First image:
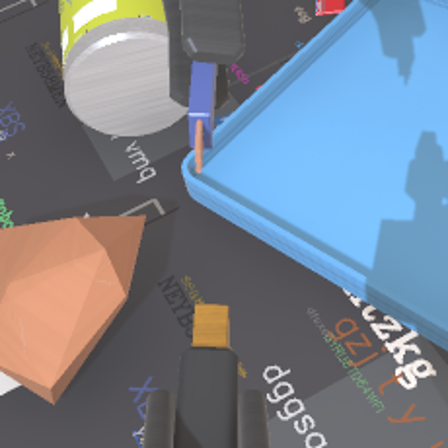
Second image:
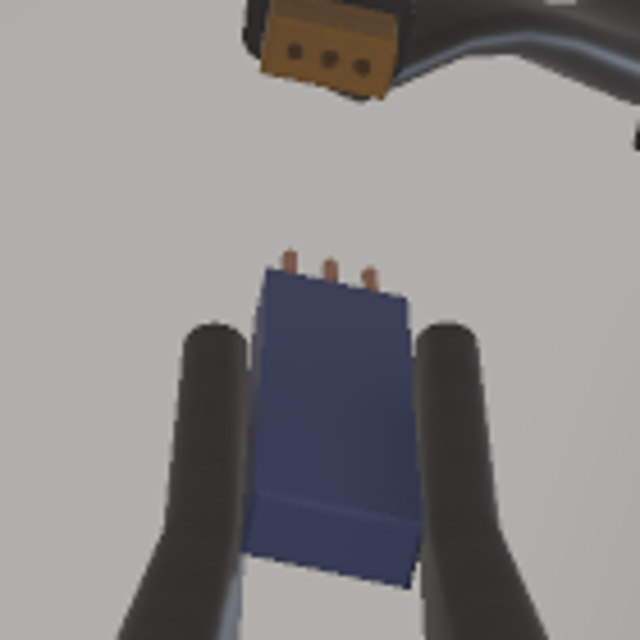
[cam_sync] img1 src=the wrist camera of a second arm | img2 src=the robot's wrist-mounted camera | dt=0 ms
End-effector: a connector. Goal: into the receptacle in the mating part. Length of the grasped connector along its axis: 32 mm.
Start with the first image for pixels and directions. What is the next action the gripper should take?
Move the connector 0.4 cm right and 0.1 cm away from the camera. Then push it straight in.
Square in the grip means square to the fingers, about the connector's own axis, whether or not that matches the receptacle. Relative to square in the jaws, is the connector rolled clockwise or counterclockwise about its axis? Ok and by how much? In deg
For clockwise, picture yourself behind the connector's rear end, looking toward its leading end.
Clockwise, 13°
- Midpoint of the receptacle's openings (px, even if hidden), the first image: [212, 321]
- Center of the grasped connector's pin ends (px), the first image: [197, 160]
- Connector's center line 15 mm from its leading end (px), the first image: [203, 91]
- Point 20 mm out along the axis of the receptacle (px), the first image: [219, 203]
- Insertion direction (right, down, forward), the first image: [-0.05, 0.73, -0.69]
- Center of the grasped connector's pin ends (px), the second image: [330, 266]
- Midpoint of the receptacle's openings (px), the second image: [328, 59]
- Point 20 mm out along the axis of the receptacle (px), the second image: [329, 162]
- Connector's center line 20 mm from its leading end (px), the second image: [331, 423]
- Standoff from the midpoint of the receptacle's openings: 2.8 cm
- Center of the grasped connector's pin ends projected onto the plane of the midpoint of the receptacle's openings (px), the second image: [329, 108]
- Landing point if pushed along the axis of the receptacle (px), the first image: [186, 317]
